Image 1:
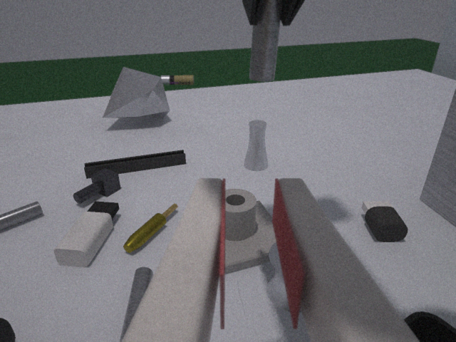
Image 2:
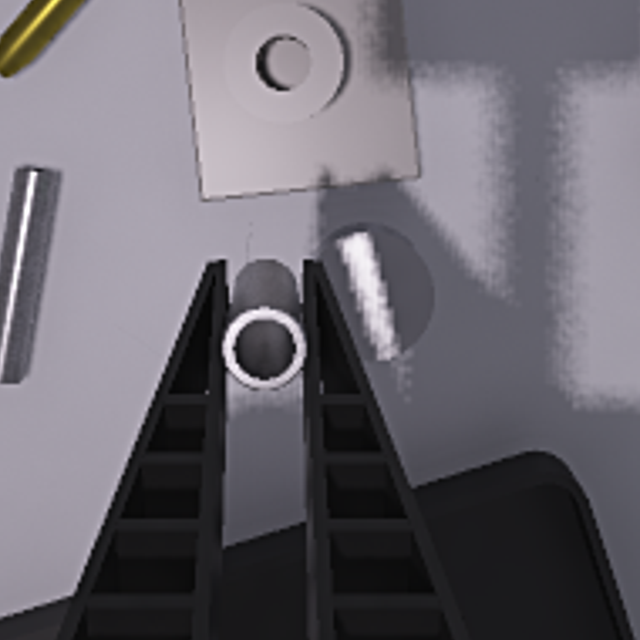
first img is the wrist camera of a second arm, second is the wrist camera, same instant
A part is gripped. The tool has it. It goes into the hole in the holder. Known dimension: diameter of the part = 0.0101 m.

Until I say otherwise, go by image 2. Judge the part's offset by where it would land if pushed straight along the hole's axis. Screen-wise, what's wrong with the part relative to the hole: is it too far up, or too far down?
It's too far down on the screen.
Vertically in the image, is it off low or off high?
Low
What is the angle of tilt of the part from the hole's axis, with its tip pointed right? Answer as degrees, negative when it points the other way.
-3
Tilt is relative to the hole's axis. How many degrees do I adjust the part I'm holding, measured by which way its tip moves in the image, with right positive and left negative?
3°
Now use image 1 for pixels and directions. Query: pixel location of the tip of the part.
x=261, y=78
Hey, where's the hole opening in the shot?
x=235, y=199
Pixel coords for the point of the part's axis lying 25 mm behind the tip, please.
x=267, y=9
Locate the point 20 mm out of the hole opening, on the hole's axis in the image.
x=235, y=171
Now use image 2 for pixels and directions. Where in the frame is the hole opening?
x=283, y=62
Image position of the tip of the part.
x=265, y=291
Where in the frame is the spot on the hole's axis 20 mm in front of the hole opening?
x=279, y=59
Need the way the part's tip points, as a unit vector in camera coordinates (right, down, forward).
[0.00, -0.02, 1.00]
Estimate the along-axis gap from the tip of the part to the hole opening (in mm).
84 mm
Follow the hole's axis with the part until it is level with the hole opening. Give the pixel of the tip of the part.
x=283, y=238
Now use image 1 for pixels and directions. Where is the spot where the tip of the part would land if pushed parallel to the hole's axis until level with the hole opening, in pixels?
x=254, y=239
